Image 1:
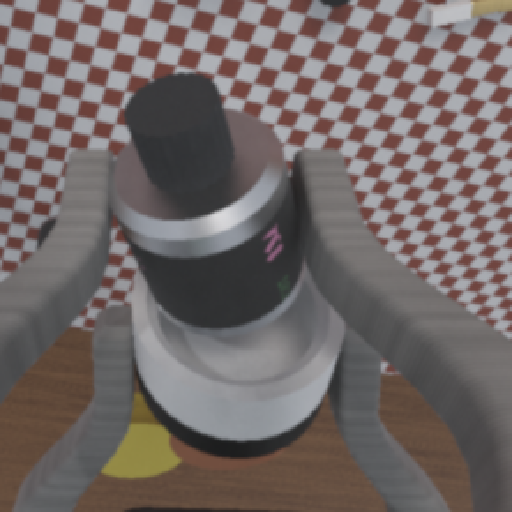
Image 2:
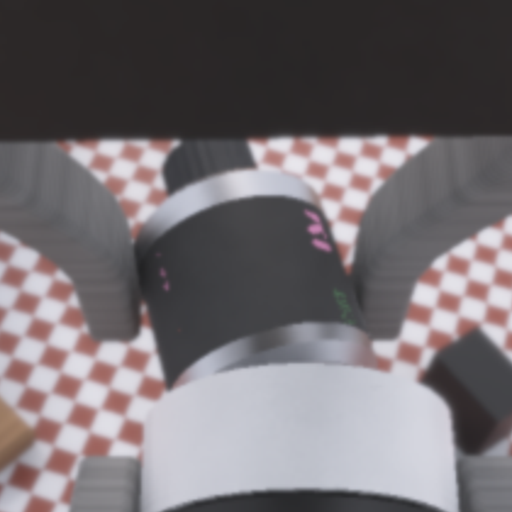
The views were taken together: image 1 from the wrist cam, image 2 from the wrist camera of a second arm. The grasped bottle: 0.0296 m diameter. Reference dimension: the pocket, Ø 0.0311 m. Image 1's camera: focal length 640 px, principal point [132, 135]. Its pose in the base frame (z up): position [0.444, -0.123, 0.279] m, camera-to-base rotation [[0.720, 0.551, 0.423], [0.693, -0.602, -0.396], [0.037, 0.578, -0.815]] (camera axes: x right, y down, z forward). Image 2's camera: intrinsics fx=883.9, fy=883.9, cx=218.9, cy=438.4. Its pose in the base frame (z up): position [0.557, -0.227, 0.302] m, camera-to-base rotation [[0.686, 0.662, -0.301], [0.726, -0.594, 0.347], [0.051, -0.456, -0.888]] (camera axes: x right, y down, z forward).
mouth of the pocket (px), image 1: [236, 299]
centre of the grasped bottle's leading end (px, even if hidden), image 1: [227, 272]
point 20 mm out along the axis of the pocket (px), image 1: [244, 231]
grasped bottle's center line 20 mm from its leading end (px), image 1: [204, 204]
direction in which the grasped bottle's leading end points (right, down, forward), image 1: [0.29, 0.72, 0.63]
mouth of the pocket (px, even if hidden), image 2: [295, 430]
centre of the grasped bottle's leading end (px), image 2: [280, 407]
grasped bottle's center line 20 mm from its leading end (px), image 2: [243, 287]
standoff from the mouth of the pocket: 5 mm
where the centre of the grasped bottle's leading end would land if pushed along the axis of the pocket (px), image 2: [280, 438]
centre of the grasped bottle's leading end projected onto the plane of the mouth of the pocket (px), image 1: [225, 287]

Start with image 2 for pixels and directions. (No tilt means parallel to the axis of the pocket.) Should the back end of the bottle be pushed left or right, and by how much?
Right, 15°

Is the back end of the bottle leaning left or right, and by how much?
Left, 15°

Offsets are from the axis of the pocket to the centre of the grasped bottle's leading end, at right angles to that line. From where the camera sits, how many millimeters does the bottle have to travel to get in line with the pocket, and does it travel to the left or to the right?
2 mm, to the right

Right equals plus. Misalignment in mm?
-2 mm

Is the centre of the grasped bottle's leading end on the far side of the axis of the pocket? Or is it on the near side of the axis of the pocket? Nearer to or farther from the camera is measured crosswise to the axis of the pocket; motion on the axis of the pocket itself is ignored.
far side

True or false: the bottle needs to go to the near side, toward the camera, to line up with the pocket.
True
